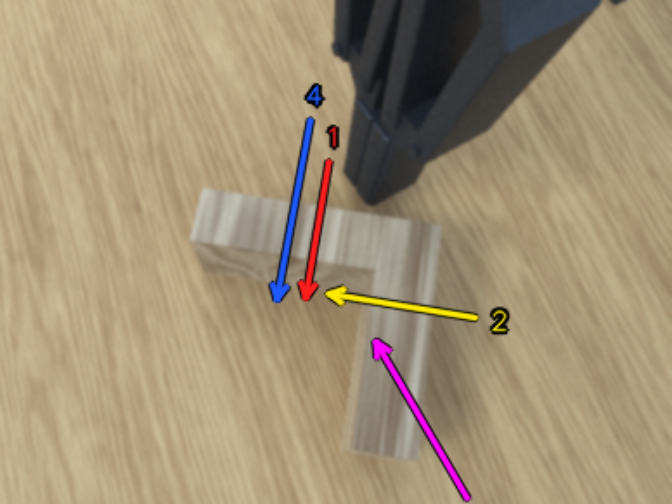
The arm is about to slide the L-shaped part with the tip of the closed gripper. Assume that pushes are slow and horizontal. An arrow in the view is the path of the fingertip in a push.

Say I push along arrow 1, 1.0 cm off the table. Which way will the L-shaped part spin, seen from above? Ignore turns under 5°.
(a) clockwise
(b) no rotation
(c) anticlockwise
c
